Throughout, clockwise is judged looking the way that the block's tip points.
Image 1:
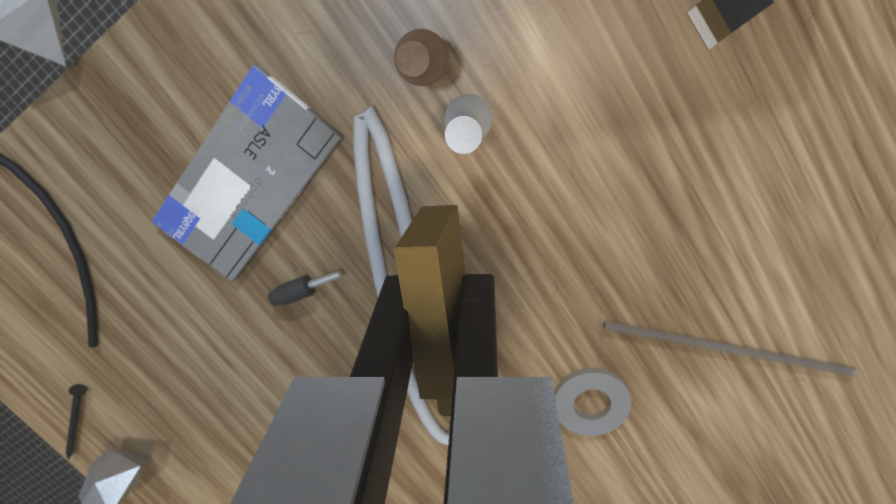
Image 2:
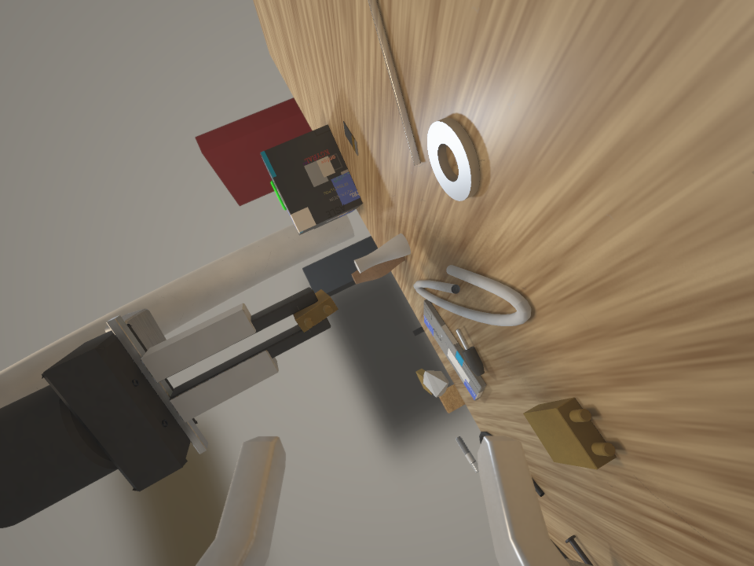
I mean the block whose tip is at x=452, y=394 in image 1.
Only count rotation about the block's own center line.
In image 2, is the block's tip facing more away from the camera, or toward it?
toward

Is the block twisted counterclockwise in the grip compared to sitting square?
no

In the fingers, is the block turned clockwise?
yes
